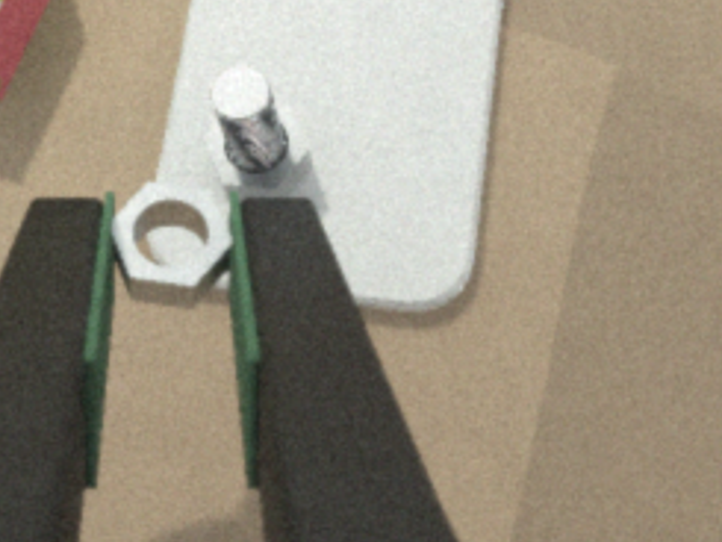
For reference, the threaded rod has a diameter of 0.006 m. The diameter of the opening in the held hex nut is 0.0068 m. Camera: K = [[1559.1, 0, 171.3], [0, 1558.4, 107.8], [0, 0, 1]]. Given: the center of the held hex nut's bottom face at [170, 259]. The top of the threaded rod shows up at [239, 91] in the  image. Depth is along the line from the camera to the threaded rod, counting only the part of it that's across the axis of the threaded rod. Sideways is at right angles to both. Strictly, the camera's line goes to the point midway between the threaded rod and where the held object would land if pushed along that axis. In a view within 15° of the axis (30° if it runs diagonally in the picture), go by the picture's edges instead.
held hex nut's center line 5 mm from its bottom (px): [170, 233]
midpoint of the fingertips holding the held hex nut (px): [171, 243]
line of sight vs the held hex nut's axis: 27 degrees
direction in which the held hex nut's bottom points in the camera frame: [0.00, 0.54, 0.84]
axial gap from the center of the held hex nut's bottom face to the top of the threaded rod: 2.2 mm
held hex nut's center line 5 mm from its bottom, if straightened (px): [160, 241]
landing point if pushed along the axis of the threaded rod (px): [174, 266]
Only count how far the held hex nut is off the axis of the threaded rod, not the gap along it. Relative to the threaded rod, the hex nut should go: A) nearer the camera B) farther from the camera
B
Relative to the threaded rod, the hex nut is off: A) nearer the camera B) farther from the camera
A
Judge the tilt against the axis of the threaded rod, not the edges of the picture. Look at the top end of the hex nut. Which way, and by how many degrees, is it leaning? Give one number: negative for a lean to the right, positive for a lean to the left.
-12°
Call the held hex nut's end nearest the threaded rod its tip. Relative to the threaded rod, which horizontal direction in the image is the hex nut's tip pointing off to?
Left
